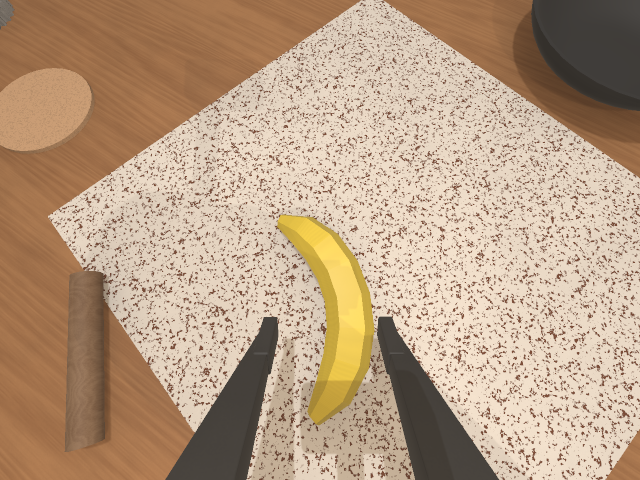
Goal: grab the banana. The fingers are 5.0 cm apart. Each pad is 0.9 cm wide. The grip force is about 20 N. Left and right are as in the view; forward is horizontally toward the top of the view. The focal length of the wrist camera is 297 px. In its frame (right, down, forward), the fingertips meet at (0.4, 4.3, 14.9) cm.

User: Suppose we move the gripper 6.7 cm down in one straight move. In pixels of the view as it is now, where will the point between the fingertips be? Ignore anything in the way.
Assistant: (326, 329)

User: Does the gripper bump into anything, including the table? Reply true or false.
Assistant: true

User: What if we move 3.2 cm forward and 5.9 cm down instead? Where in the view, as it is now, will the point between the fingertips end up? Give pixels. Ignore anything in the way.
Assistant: (326, 283)
